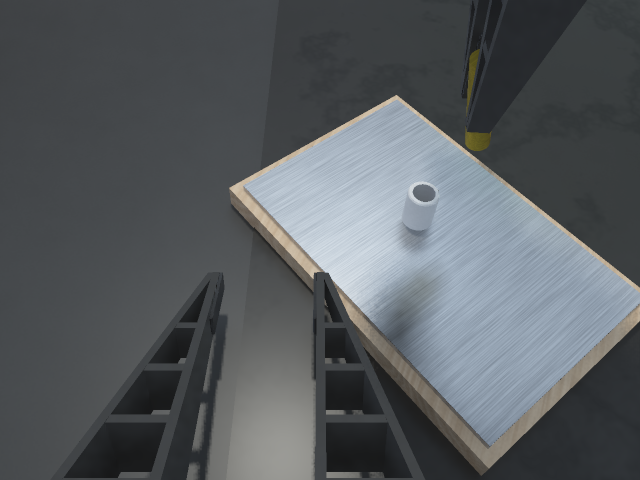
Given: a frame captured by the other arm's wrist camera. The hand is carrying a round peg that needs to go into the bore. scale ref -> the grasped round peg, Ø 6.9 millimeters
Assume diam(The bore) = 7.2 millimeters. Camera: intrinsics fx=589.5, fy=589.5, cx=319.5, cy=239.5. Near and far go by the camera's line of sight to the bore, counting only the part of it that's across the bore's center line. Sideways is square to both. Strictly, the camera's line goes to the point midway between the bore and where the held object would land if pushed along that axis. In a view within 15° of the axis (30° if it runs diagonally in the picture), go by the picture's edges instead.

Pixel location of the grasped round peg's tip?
(477,141)
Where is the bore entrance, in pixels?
(424,193)
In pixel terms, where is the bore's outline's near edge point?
(421,201)
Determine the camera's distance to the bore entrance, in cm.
18.7 cm
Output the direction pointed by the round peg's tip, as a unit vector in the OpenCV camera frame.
[0.18, 0.47, 0.86]
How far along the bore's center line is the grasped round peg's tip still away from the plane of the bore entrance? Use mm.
22 mm
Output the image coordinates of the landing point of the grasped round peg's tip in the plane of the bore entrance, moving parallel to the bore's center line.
(458,192)
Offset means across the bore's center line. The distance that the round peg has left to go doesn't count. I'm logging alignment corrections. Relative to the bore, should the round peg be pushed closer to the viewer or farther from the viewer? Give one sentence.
It should be pushed closer to the viewer.
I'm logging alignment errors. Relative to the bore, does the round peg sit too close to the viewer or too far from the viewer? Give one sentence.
It sits too far from the viewer.
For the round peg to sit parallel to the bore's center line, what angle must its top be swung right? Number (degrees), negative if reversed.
9
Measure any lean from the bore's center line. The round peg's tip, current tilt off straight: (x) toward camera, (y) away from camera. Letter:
y
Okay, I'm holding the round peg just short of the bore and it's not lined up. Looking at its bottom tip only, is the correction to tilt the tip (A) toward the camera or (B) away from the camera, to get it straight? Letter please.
A
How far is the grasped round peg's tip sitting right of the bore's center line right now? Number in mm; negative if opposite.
10
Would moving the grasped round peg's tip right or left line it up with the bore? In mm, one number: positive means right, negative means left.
-10
